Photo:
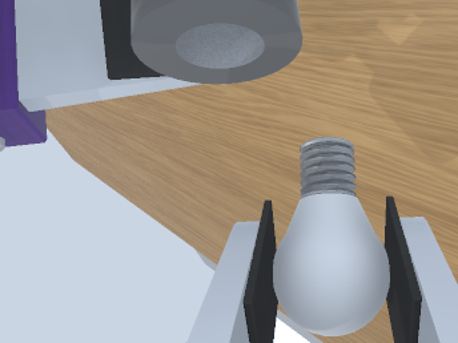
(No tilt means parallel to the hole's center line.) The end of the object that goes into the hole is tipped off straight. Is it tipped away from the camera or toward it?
away
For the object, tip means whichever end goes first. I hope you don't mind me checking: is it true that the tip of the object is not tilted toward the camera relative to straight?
Yes
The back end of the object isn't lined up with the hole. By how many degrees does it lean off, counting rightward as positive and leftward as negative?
-7°
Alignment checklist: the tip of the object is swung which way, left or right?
right
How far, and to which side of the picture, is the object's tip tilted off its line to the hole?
7° to the right
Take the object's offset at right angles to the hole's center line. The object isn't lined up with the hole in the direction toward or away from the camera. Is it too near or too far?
Too far
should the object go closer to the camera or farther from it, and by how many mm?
closer to the camera, 28.3 mm
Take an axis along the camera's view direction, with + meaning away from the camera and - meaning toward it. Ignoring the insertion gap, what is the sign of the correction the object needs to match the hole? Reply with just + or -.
-
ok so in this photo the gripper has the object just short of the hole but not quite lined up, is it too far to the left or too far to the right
too far to the right
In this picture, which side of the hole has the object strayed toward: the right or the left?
It has strayed toward the right.
